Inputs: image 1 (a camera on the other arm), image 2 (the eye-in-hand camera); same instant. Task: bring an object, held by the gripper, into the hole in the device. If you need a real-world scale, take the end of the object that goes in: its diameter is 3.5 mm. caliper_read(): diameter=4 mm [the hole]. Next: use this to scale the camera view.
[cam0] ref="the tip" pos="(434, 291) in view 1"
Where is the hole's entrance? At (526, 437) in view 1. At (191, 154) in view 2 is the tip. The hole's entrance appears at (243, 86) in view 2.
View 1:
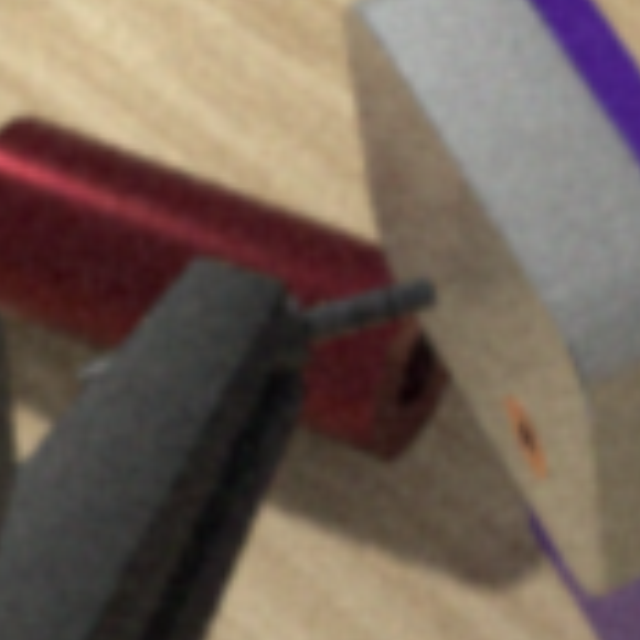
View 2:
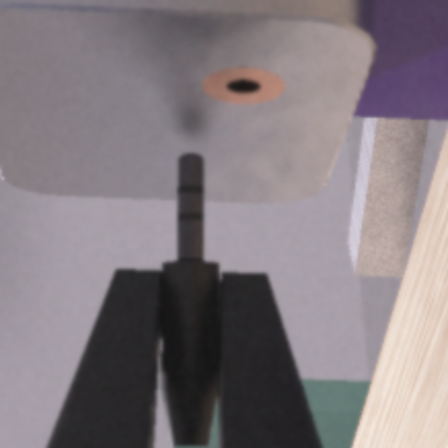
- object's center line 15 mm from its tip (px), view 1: (293, 331)
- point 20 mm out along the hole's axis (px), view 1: (348, 518)
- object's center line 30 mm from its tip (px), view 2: (189, 390)
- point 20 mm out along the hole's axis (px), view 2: (240, 252)
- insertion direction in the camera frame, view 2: [0.02, -0.95, 0.31]
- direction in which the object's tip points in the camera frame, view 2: [0.00, -0.99, 0.13]
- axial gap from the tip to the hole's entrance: 2 mm
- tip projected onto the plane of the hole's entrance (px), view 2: (191, 143)
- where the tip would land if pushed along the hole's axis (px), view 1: (448, 284)

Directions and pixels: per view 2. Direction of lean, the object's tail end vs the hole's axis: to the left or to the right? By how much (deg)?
right, 1°

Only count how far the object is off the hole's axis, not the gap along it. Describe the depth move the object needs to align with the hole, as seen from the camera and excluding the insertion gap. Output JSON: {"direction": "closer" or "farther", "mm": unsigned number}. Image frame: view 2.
{"direction": "closer", "mm": 17}

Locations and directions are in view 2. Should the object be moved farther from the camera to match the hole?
No

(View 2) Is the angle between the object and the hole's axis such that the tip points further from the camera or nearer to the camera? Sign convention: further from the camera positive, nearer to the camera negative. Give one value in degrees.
-11

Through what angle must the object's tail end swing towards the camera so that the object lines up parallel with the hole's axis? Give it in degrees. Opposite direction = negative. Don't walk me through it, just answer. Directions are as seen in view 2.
11
